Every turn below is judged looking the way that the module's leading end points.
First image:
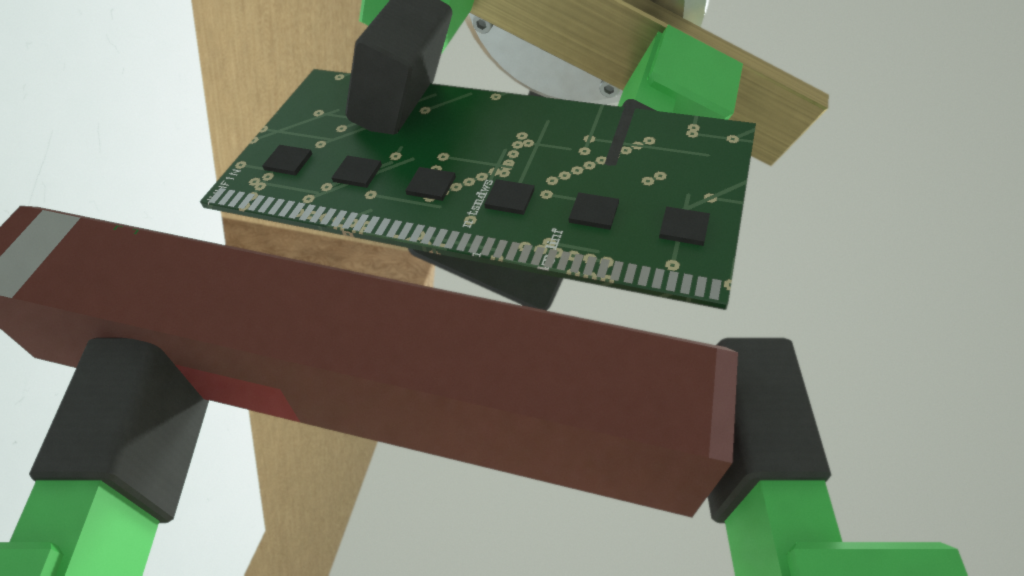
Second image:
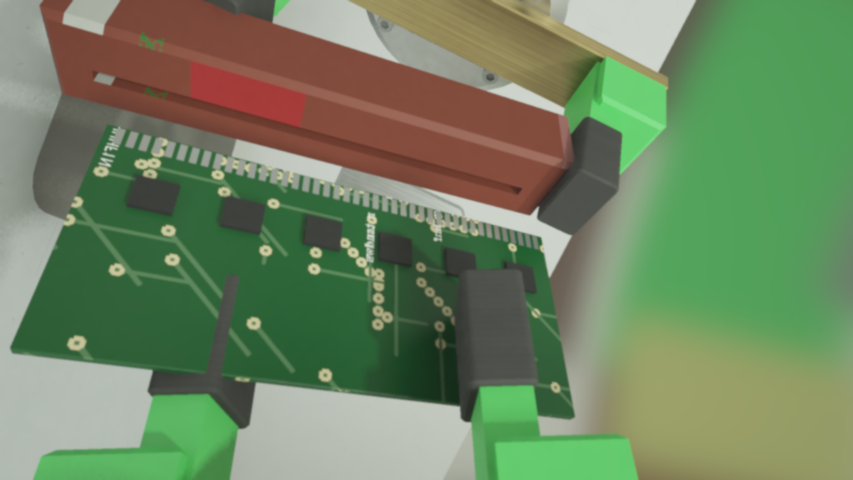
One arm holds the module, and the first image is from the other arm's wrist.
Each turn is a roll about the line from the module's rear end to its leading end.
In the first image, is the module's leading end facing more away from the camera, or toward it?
toward

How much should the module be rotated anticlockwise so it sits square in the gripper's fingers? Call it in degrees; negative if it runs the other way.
24
